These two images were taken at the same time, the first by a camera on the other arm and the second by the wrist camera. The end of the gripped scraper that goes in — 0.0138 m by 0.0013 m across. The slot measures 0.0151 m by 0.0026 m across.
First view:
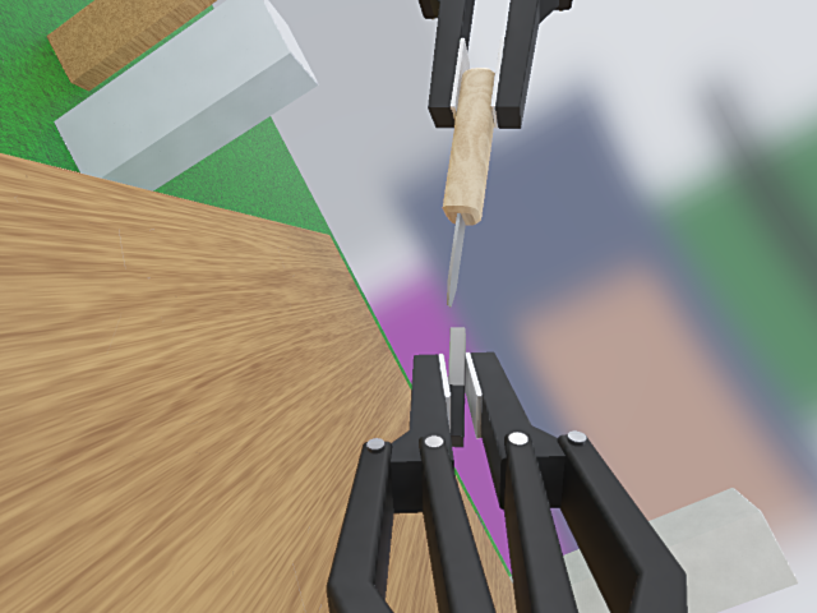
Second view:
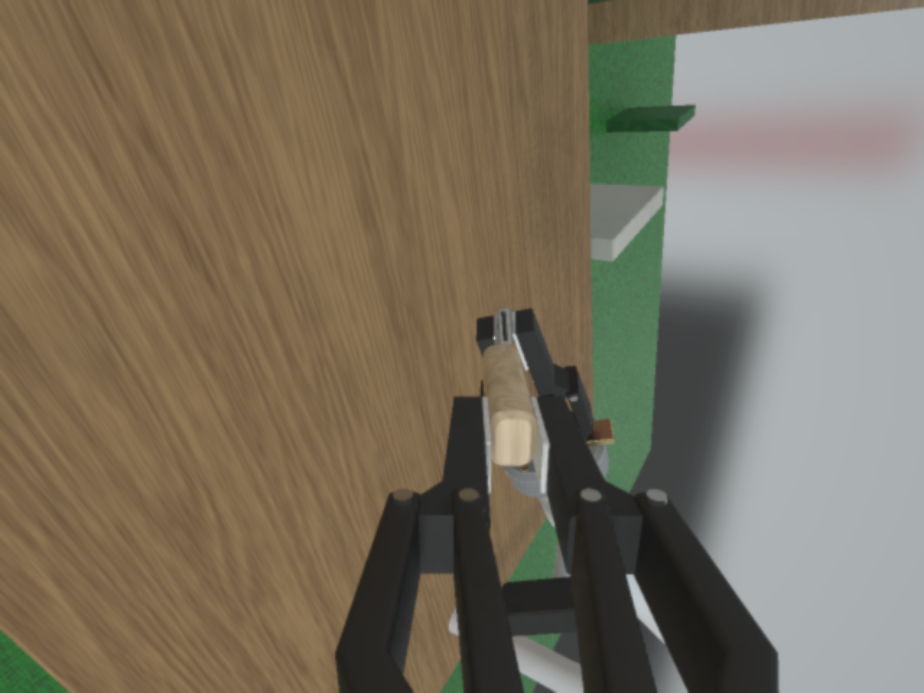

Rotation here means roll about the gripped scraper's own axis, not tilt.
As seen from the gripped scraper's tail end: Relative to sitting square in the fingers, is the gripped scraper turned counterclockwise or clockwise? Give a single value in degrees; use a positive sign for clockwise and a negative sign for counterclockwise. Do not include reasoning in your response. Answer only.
0
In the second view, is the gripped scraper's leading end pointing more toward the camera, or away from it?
Away
